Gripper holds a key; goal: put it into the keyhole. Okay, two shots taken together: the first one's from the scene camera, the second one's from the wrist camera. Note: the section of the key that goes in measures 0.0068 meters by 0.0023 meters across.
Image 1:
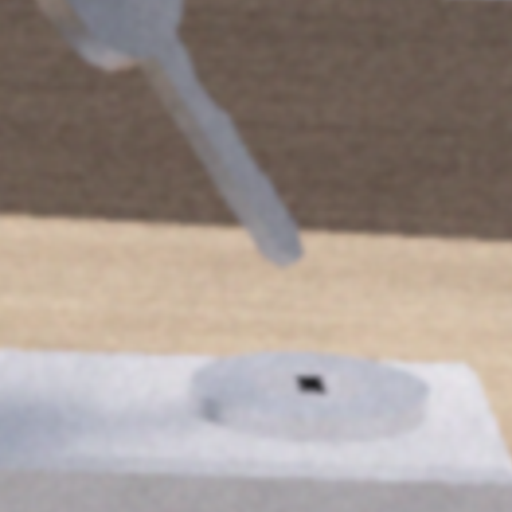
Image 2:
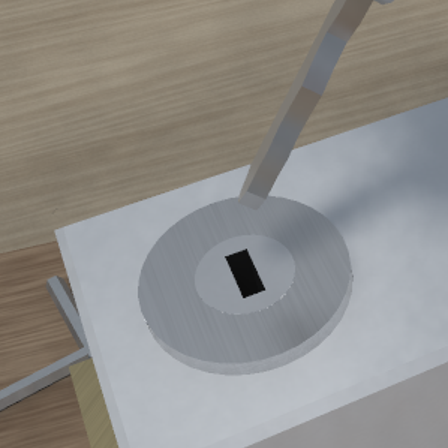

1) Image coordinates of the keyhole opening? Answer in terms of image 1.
(310, 384)
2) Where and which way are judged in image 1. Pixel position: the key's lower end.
(293, 260)
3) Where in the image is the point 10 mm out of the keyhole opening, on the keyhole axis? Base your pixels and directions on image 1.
(315, 297)
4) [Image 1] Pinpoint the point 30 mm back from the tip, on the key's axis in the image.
(152, 39)
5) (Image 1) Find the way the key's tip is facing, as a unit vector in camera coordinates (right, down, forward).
[0.53, 0.84, 0.13]
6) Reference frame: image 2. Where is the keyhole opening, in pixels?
(245, 273)
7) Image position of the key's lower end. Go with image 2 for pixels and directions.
(248, 202)
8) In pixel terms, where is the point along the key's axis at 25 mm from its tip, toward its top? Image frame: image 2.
(345, 16)
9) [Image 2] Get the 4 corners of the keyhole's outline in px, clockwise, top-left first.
(224, 256), (246, 248), (266, 290), (243, 298)
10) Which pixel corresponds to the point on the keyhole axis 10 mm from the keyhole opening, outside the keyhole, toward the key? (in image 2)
(230, 222)
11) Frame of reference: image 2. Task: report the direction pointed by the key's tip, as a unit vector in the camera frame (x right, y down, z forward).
[-0.50, 0.71, 0.50]
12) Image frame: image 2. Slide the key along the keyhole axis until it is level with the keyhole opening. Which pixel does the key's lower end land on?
(266, 274)
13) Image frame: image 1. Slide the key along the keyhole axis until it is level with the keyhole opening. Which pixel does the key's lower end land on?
(287, 380)
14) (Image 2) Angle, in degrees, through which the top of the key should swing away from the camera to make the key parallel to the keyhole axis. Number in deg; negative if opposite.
-6
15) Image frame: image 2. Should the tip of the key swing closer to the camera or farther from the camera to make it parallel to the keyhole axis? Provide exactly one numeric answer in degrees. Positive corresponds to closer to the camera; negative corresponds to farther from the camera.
-6
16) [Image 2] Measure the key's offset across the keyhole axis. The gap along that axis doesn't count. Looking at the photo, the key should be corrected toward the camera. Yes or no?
No
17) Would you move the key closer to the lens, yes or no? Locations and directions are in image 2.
No
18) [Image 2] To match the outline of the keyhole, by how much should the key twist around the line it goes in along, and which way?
Anticlockwise, 26°.
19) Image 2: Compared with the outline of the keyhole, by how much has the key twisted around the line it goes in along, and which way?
Clockwise, 26°.
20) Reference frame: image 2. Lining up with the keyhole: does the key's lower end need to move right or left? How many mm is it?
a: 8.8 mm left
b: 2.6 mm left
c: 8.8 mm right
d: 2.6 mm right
b
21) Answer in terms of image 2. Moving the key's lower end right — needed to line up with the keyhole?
No
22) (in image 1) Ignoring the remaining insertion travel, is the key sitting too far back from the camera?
Yes.
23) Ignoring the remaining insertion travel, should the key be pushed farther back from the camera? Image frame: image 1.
No.
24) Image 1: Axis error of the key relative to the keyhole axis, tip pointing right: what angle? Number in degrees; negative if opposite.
+34
